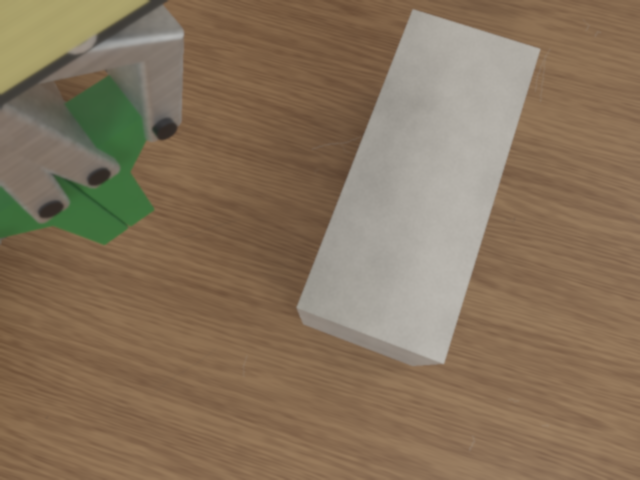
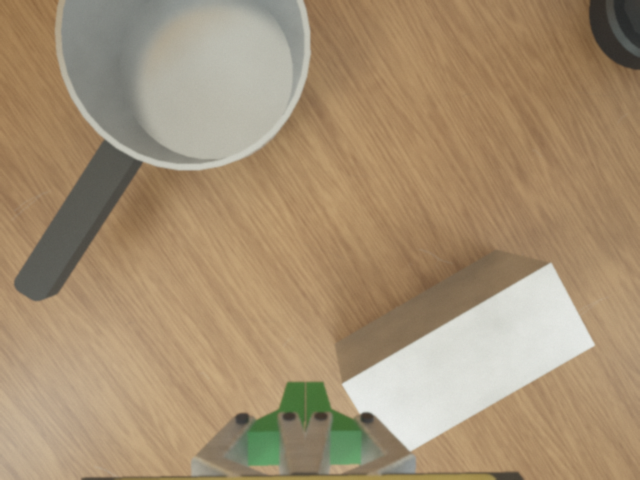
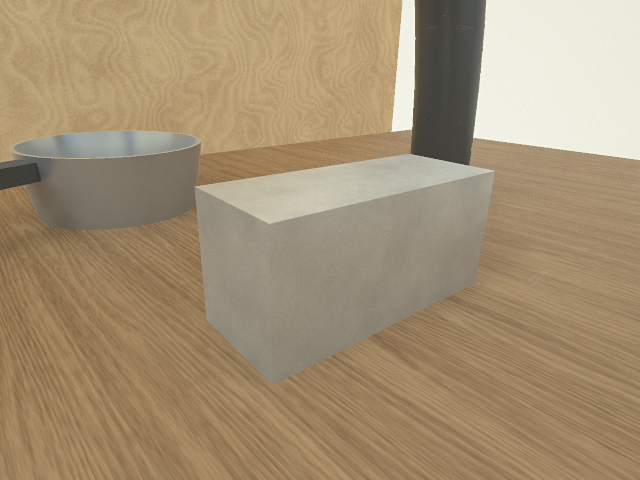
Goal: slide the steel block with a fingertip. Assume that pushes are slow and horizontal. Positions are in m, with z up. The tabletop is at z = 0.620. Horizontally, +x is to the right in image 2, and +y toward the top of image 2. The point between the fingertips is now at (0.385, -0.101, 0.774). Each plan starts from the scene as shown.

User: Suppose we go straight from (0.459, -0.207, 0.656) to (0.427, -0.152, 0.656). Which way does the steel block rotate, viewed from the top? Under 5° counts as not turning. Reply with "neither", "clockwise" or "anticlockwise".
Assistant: clockwise

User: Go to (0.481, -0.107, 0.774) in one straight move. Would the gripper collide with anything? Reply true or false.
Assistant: false

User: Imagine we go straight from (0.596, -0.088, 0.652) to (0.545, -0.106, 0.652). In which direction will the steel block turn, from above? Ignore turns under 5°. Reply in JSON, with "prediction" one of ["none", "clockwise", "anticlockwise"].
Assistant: {"prediction": "none"}
